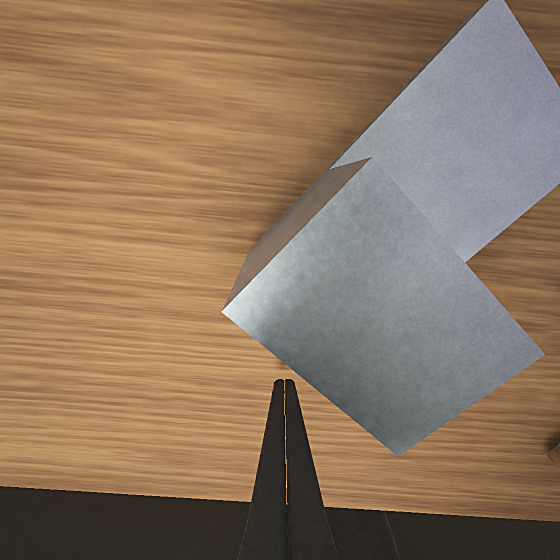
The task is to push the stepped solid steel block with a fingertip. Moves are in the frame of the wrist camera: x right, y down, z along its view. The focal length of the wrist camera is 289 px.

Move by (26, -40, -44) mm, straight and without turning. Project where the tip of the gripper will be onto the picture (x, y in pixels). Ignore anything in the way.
(371, 299)

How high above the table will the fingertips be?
36 mm

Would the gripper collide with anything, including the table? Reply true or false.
true
